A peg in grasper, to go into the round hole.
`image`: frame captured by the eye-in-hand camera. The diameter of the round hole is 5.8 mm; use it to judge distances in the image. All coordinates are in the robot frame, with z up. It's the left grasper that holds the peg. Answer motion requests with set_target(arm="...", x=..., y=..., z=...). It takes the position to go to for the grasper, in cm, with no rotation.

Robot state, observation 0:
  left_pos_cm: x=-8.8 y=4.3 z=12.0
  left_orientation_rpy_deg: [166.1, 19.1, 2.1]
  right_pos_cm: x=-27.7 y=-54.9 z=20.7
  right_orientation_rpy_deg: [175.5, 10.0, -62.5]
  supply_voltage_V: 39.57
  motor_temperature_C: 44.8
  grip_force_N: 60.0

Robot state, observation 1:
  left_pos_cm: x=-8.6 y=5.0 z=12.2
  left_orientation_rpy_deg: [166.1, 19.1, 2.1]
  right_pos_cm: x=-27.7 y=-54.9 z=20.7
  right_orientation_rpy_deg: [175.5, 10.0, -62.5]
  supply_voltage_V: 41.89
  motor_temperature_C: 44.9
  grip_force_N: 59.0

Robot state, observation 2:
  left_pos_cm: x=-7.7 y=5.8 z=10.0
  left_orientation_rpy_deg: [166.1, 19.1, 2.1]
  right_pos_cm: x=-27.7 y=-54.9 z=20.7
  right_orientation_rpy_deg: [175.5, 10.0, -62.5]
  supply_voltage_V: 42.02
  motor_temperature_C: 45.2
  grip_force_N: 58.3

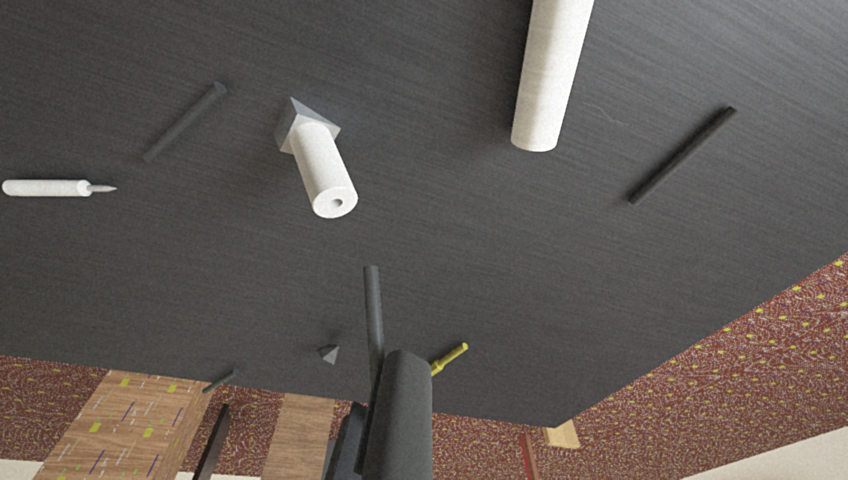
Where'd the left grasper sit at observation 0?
x=-8.8 y=4.3 z=12.0
